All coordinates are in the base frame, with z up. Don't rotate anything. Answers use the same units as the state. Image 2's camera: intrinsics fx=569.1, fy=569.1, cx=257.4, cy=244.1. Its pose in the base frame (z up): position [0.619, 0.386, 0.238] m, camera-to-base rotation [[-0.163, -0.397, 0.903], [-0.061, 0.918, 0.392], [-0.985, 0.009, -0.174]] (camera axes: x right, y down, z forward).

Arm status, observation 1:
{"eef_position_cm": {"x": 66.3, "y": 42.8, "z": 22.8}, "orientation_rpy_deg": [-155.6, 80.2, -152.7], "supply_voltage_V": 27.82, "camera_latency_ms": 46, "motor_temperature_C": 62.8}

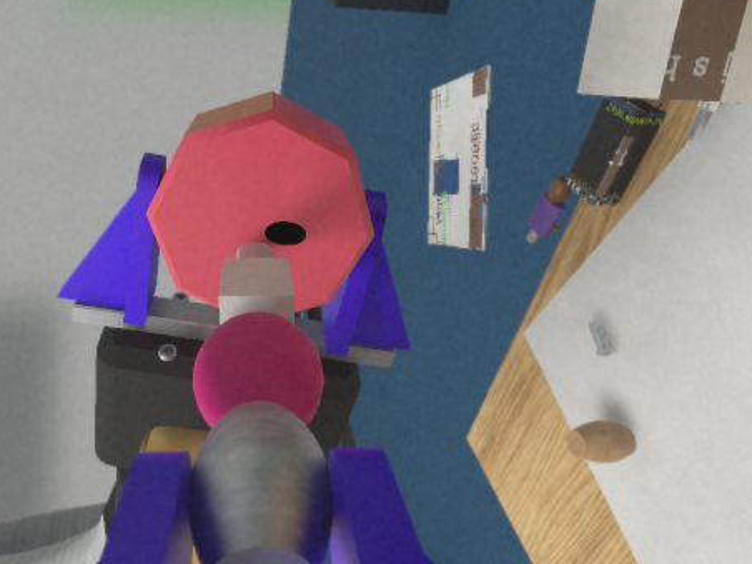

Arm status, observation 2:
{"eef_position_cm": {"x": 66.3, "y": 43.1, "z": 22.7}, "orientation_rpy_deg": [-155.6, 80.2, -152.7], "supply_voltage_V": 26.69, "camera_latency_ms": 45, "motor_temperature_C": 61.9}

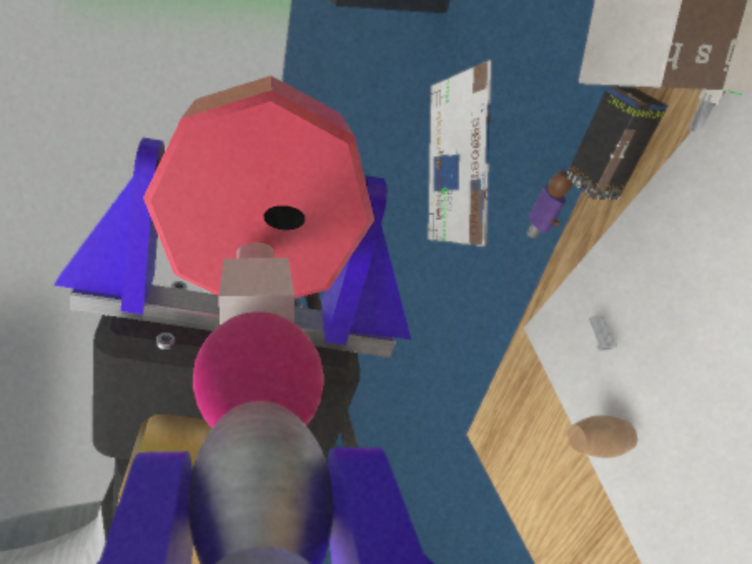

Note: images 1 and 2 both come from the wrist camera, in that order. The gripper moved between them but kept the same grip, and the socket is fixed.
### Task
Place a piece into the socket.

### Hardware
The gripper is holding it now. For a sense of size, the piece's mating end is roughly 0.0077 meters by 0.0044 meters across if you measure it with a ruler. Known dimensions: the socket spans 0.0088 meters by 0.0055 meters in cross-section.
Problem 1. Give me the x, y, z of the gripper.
{"x": 66.3, "y": 43.1, "z": 22.7}
